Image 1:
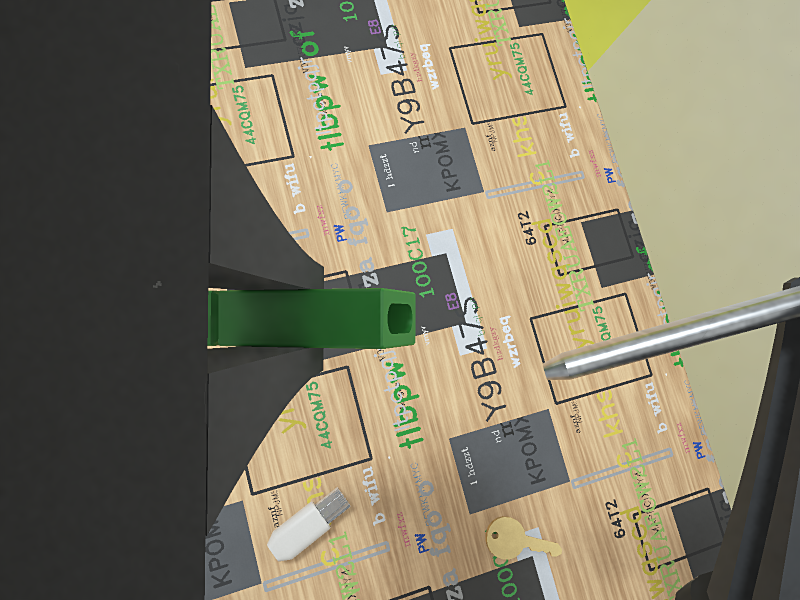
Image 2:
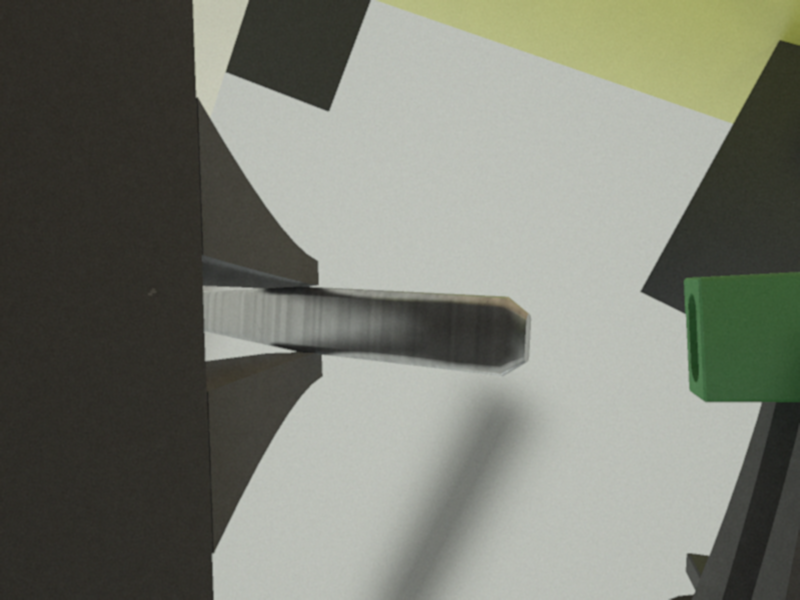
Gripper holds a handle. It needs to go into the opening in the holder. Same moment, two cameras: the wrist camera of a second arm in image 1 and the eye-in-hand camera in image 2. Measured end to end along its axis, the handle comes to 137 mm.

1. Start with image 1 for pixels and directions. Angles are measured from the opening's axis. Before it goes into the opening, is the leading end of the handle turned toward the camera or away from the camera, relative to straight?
toward
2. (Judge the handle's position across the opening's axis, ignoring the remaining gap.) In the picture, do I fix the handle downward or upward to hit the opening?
Fix it upward in the picture.
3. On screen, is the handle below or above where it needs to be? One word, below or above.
below
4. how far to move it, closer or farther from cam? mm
closer, 2.1 mm
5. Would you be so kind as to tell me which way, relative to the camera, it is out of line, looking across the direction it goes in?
Away from the camera
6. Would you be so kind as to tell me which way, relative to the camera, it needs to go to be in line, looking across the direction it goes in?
Toward the camera
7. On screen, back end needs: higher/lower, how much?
Lower, 17°
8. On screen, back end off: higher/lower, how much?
Higher, 17°
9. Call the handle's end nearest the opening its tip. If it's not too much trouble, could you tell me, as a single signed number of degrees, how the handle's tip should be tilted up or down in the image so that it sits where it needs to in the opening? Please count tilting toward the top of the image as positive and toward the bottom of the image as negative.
+17°
